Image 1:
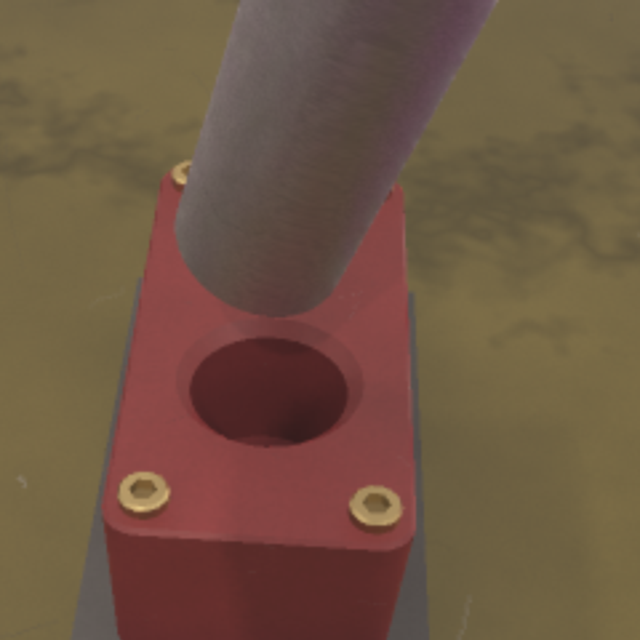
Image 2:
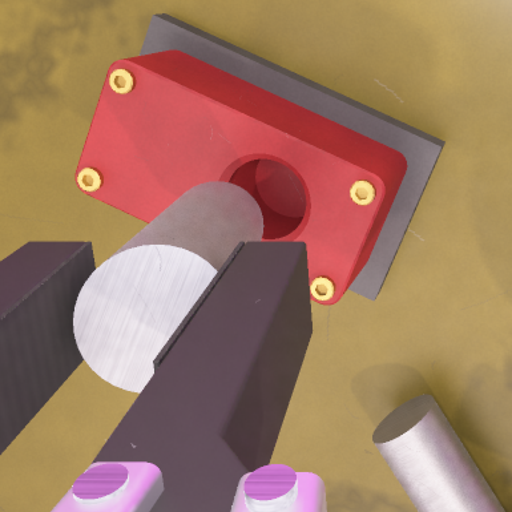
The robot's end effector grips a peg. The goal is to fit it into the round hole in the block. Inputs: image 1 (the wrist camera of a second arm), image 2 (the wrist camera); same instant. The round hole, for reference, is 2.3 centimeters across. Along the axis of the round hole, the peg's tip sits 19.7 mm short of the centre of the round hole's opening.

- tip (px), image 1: (260, 240)
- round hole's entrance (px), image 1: (269, 379)
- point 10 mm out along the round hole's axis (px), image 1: (273, 321)
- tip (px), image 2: (216, 226)
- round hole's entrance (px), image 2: (263, 201)
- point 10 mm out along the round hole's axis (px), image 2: (248, 212)
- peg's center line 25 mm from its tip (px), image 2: (203, 246)
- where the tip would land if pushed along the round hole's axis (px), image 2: (248, 203)
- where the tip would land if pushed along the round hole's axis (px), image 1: (254, 362)
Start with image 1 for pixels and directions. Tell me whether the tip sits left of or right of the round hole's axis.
left
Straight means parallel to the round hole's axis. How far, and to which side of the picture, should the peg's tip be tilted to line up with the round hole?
15° to the right
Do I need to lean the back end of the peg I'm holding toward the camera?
No.
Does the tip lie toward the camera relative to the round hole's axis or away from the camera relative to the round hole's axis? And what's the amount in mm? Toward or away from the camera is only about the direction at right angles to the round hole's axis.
3.5 mm away
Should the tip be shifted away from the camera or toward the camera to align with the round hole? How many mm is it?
3.5 mm toward
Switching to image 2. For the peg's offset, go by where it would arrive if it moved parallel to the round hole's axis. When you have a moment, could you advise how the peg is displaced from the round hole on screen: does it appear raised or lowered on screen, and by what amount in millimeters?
Lowered, 0.7 mm
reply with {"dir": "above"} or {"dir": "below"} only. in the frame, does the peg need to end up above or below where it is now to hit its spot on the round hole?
{"dir": "above"}
